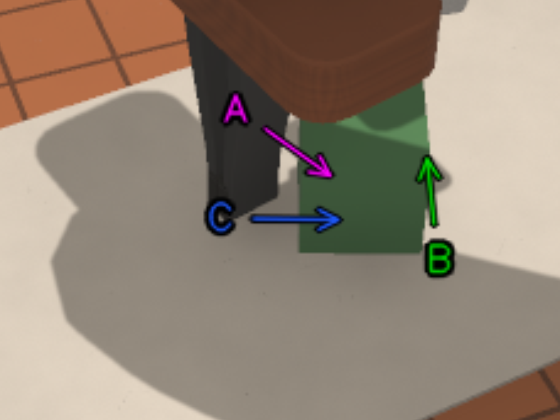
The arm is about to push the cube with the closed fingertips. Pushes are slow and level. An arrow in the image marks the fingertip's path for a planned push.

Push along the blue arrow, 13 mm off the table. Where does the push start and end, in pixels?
From (253, 218) to (338, 219)

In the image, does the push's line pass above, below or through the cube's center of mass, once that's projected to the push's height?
Below it

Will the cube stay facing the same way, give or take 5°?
No.
